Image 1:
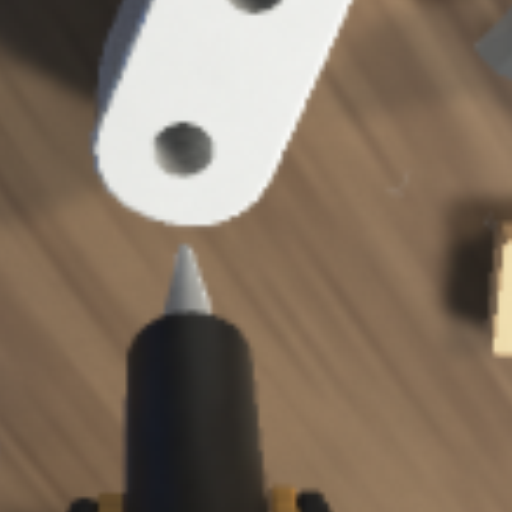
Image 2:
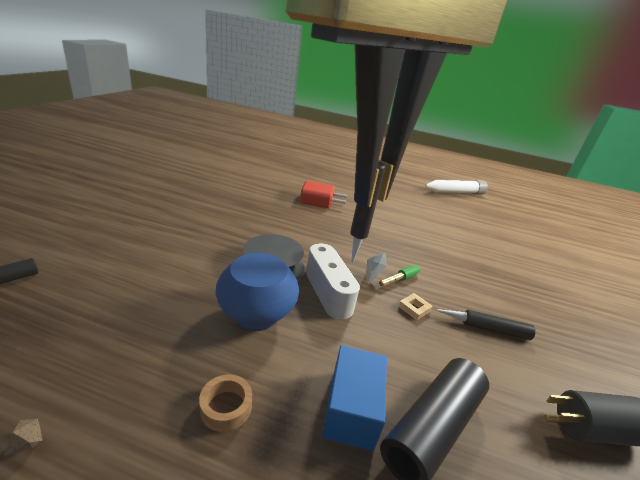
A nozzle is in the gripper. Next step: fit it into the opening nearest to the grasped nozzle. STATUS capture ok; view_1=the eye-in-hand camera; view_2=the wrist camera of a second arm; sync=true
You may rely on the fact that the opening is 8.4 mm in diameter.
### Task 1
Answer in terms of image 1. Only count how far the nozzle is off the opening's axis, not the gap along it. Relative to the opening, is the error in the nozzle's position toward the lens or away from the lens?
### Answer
Away from the lens
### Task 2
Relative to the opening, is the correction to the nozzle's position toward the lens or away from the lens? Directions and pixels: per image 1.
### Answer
Toward the lens
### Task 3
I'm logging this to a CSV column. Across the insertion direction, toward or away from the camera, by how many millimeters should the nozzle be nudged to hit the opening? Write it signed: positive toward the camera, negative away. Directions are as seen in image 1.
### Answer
3
